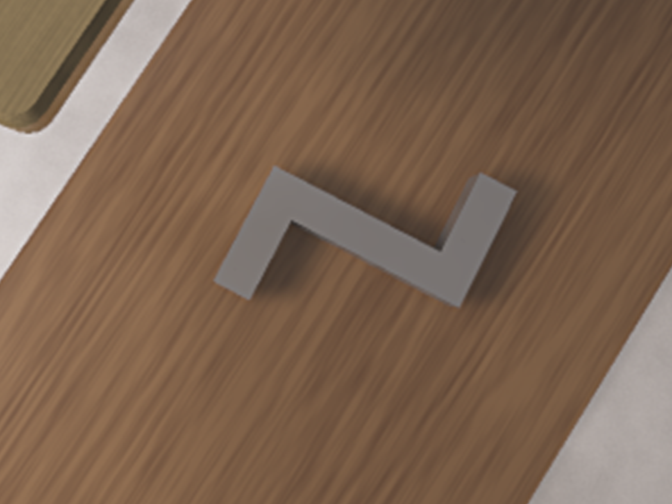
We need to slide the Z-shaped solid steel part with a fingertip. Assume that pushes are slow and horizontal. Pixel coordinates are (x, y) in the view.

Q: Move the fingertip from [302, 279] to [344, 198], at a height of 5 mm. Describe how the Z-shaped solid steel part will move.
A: It slides, and turns clockwise by about 25° (seen from above).
